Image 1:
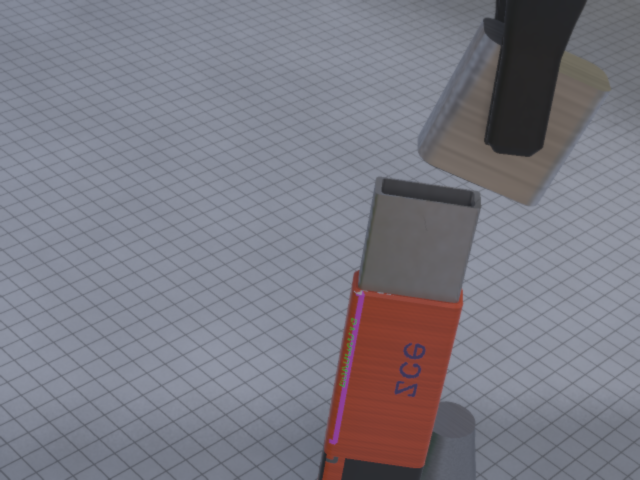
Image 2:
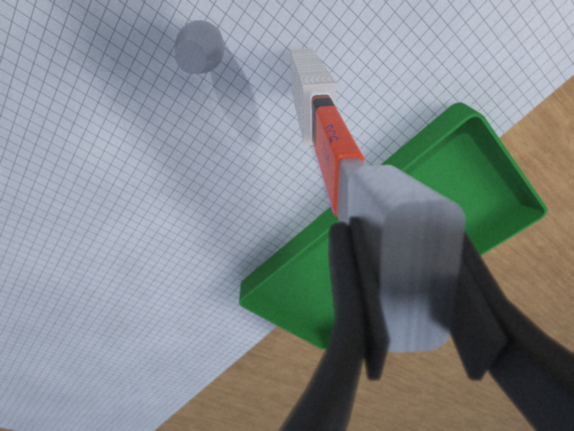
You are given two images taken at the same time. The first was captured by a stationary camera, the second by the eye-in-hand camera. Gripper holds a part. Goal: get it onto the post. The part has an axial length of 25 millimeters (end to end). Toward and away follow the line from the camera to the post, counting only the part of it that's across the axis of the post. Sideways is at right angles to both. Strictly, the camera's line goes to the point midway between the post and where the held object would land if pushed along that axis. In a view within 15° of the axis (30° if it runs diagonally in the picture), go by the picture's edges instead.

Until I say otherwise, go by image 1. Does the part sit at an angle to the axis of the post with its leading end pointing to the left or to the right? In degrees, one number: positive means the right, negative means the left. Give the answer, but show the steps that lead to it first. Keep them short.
Leading end at (476, 171)
10 mm back along its center line: (503, 127)
If it were straight, that would be at (488, 123)
The difference has a component of 15.9 px to the right
At about 5.7 px/mm, that's 15.9 / 5.7 = 2.8 mm
Its rear end leans asin(2.8 / 10) = 16° that way, so its leading end points to the left
Answer: -16

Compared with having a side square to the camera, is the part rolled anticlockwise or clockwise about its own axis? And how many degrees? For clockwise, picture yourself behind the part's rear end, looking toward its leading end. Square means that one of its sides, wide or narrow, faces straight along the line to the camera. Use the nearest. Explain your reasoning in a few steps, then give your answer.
Across its leading end, its midline runs from (416, 145) to (536, 196)
Square to the camera, that would run from (419, 137) to (535, 205)
So it's rolled about 17° anticlockwise
Answer: anticlockwise, 17°

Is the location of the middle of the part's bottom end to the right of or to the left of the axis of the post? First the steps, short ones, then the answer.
Leading end at (476, 171), post at (428, 192)
Gap along the axis ≈ 5.5 mm
Pushed straight on, it lands at (471, 196)
Its miss has a component of 42.7 px to the right
Scale that way ≈ 5.48 px/mm
Offset = 42.7 / 5.48 = 7.8 mm
Answer: right

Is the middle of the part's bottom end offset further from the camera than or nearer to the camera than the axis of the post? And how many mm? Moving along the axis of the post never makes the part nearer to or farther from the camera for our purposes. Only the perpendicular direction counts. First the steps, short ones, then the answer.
Image 1: leading end at (476, 171), post at (428, 192)
Image 2: leading end at (373, 221), post at (366, 233)
Let g be the gap along the axis, d the offset away from image 1's camera, and s the offset to the right in image 1
s ≈ 7.8 mm
In image 1 it looks 5.5 mm out along the axis: 0.85 g + 0.52 d - 0.01 s = 5.5
In image 2 it looks 2.3 mm across the axis (right is positive): -0.87 d + 0.48 s = 2.3
Solving: g = 5.5 mm, d = 1.7 mm
Answer: further, 1.7 mm

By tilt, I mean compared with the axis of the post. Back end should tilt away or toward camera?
toward

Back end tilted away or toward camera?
away

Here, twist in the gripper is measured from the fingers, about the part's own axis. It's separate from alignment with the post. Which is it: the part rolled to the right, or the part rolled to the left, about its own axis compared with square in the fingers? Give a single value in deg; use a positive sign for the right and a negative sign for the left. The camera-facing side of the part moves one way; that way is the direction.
1
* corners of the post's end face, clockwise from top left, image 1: (376, 175), (480, 191), (481, 209), (374, 193)
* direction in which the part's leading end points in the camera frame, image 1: [-0.41, 0.76, 0.51]
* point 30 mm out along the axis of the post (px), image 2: (410, 344)
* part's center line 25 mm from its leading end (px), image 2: (417, 281)
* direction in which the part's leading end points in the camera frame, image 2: [-0.01, -0.33, 0.94]
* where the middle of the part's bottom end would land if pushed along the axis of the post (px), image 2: (366, 206)
